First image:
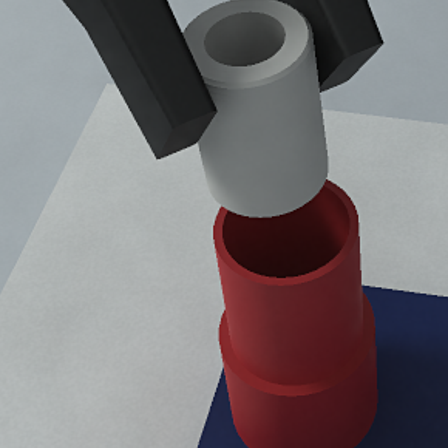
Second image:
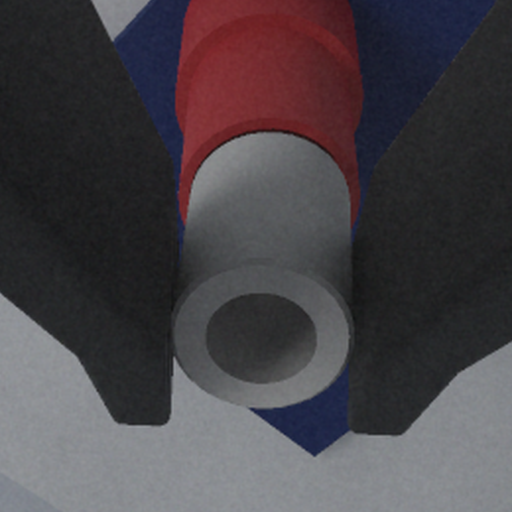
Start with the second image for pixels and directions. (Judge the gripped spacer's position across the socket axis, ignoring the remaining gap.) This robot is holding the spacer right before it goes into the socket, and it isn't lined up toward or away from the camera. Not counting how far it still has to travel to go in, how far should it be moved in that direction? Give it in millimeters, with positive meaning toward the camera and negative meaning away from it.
-5 mm
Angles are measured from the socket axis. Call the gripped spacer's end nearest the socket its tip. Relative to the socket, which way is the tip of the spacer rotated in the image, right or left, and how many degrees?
Right, 2 degrees
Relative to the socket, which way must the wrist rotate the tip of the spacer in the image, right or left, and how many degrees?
Left, 2 degrees
